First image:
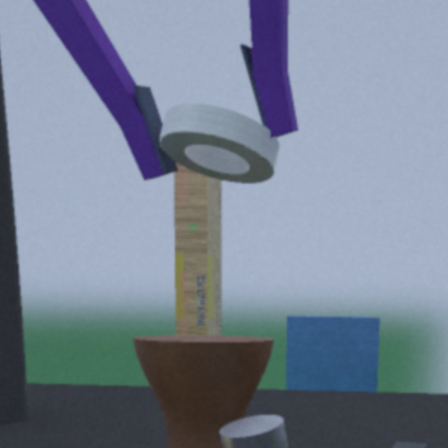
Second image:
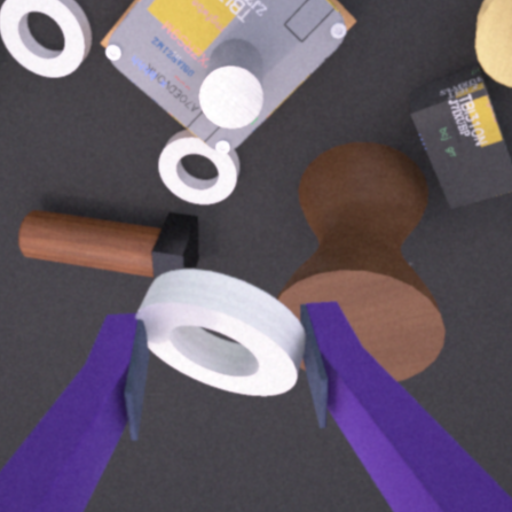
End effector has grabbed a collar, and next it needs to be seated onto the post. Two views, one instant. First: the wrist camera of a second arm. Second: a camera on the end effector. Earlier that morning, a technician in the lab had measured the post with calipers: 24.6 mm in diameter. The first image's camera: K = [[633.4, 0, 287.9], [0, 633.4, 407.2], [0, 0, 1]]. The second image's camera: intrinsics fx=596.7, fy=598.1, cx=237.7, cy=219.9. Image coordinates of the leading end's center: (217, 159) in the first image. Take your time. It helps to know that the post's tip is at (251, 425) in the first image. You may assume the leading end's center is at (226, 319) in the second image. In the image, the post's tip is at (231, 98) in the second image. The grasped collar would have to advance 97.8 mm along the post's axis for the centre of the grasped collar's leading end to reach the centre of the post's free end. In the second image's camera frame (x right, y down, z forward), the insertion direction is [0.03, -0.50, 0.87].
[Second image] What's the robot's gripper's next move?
Tilt the collar's back end 15° right and 23° toward the camera, pivoting on its leading end. Move the collar 5.8 mm left and 28.9 mm toward the camera. Then guide it straight on.
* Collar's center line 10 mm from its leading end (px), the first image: (222, 134)
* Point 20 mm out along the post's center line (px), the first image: (240, 375)
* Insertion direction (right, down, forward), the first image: [0.18, 0.95, 0.27]
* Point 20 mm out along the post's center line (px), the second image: (229, 115)
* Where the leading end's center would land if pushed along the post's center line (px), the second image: (238, 167)
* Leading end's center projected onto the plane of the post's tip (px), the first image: (265, 403)

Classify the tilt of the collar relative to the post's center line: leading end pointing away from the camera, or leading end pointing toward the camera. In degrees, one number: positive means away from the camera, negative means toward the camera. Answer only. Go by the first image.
-15

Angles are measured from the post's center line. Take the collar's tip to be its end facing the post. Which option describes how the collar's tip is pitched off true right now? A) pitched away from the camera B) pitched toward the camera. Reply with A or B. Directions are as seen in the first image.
B

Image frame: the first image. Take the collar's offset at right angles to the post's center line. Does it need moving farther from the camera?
No.

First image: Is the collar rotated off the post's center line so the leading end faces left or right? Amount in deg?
24° left

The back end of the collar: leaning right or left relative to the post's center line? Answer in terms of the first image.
Right
